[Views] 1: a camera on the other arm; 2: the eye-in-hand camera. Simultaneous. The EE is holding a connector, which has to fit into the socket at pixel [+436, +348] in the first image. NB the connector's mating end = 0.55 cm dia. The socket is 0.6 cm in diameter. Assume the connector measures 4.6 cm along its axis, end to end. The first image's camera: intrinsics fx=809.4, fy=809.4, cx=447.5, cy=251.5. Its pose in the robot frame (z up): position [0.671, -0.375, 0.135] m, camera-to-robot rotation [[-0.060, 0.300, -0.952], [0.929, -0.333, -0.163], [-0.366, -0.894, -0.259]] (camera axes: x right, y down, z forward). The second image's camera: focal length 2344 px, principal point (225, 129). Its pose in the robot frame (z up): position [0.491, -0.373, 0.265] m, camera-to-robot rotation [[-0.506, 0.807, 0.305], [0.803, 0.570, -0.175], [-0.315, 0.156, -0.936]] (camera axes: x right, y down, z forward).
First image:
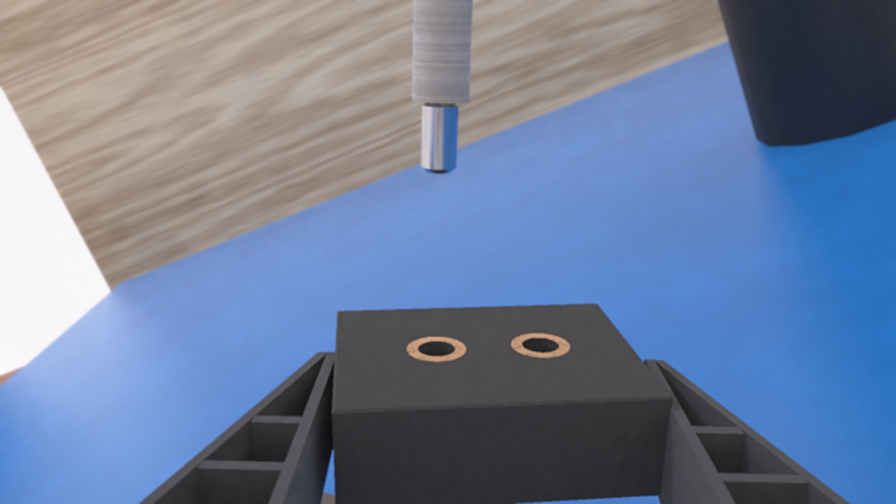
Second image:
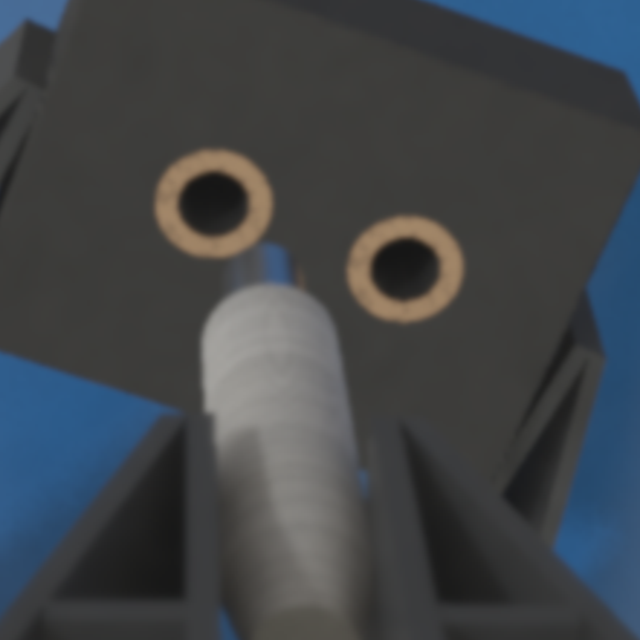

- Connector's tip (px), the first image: (438, 171)
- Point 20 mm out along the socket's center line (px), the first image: (437, 226)
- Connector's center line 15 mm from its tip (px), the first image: (441, 73)
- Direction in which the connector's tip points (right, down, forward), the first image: [-0.03, 0.96, 0.29]
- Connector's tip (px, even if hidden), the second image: (261, 275)
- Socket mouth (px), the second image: (213, 204)
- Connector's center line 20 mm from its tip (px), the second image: (277, 409)
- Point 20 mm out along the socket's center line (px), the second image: (215, 310)
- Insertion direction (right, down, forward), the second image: [-0.01, -0.36, 0.93]
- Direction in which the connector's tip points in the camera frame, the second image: [-0.03, -0.36, 0.93]
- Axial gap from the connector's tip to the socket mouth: 27 mm
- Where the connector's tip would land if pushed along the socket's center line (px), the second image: (252, 134)
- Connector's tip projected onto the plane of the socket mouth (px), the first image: (437, 331)
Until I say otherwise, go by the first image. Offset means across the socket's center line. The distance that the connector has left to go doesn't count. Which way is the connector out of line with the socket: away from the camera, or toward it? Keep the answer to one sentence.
It is out of line away from the camera.
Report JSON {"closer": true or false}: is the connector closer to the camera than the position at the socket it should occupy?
{"closer": false}
